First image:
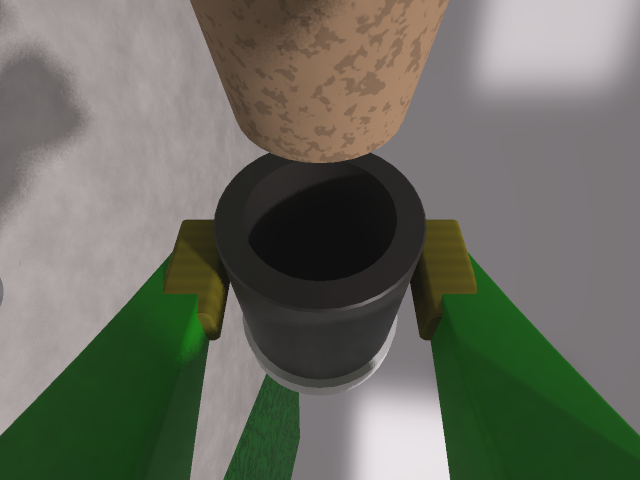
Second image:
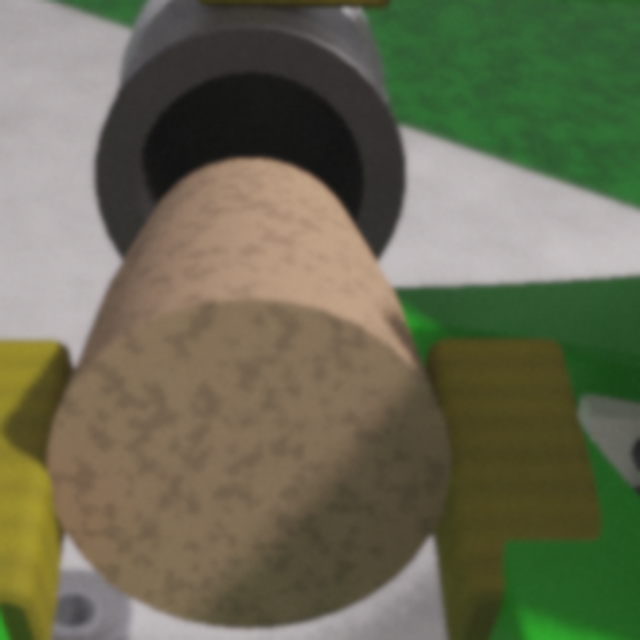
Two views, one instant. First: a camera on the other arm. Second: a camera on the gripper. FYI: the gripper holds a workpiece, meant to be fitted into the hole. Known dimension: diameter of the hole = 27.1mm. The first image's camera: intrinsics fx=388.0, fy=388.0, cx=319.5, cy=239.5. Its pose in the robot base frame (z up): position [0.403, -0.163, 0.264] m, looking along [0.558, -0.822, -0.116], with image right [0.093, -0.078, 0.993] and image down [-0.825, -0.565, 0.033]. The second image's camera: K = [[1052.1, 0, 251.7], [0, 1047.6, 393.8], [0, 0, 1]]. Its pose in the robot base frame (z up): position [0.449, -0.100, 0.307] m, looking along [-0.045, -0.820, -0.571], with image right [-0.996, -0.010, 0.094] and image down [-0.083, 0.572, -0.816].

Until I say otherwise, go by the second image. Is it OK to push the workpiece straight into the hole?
Yes. It's lined up and straight, so guide it straight in.
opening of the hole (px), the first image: (320, 213)
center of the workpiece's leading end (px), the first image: (319, 101)
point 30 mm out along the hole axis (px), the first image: (320, 48)
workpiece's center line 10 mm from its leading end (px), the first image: (319, 21)
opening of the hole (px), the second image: (250, 186)
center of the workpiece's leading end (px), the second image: (249, 264)
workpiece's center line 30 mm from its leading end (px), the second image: (249, 422)
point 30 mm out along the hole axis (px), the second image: (249, 293)
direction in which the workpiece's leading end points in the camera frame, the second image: [0.00, -0.51, 0.86]
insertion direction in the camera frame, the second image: [0.00, -0.51, 0.86]
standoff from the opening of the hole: 23 mm
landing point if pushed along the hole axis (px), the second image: (250, 187)
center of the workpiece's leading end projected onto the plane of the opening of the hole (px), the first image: (319, 213)
